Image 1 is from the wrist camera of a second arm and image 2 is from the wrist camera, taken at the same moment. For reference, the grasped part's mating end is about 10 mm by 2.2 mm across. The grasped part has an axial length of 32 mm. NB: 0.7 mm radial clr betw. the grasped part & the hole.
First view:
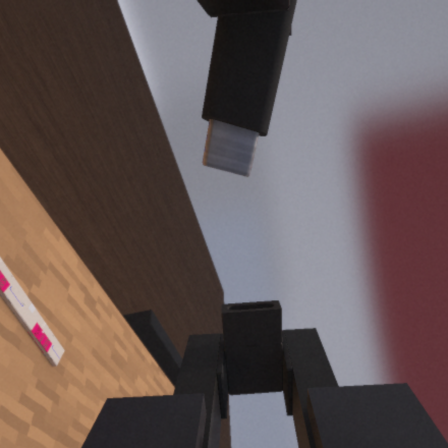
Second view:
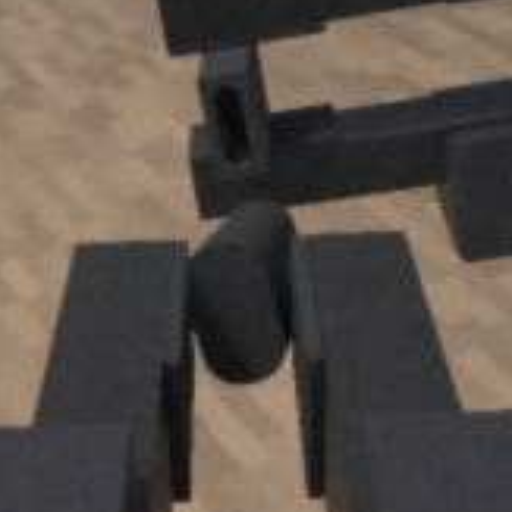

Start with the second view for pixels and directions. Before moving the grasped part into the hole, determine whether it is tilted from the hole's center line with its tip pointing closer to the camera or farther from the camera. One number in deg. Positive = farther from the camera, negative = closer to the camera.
15.4
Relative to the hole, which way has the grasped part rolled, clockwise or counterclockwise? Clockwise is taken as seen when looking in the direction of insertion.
counterclockwise
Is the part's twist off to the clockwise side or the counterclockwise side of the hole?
counterclockwise
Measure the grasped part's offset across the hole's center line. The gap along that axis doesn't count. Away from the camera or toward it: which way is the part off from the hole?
away
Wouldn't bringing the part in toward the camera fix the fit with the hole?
Yes
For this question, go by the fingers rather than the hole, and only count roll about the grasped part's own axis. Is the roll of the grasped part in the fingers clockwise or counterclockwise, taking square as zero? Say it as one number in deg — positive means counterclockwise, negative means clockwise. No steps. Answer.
13.5
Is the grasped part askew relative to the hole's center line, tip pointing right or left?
right
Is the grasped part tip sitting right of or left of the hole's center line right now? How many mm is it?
6.4 mm right
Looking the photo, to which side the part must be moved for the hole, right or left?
Left
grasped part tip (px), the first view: (226, 171)
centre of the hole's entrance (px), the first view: (250, 306)
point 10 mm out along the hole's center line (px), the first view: (248, 266)
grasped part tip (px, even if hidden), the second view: (277, 247)
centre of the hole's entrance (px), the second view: (232, 127)
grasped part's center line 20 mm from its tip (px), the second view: (252, 285)
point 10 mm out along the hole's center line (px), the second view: (229, 155)
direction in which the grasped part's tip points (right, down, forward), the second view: [0.19, -0.25, 0.95]
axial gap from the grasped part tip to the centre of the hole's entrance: 31.0 mm
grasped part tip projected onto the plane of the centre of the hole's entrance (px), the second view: (278, 145)
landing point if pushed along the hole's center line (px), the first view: (236, 315)
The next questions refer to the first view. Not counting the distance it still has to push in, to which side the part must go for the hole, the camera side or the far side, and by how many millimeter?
To the far side, 5.7 mm.
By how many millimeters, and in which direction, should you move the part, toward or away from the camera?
5.7 mm away from the camera
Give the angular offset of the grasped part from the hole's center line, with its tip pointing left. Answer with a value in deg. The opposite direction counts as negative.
16.6
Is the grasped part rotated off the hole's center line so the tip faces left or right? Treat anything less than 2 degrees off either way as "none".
left
